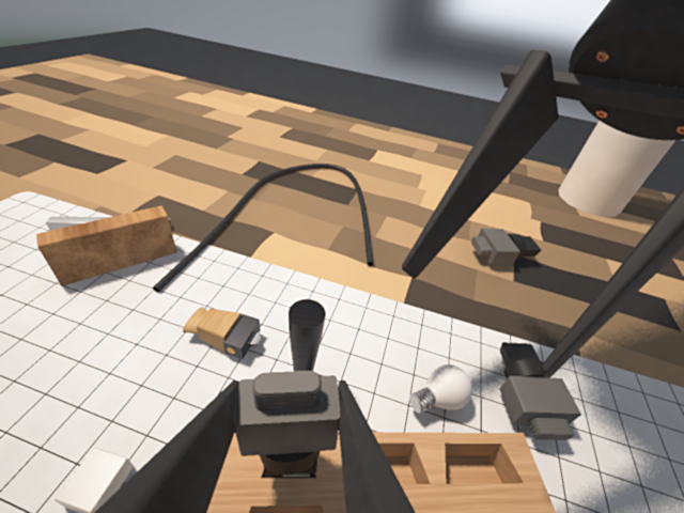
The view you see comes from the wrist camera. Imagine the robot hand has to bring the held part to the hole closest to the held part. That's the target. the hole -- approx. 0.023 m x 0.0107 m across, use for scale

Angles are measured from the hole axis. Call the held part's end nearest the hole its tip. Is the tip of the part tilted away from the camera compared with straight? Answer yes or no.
no
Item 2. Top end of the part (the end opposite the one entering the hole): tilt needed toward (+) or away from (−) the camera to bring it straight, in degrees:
4.6°
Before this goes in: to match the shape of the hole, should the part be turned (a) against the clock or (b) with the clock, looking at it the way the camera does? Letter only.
b
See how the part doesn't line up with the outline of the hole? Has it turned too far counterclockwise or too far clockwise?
counterclockwise
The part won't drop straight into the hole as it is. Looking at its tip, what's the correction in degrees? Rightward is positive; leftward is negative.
-2.1°
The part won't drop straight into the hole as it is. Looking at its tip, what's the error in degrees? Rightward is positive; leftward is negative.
+2.1°
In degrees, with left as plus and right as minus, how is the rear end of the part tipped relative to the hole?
+2.1°
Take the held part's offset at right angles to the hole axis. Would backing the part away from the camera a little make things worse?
No
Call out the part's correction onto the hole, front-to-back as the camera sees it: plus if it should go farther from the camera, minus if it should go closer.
+2 mm
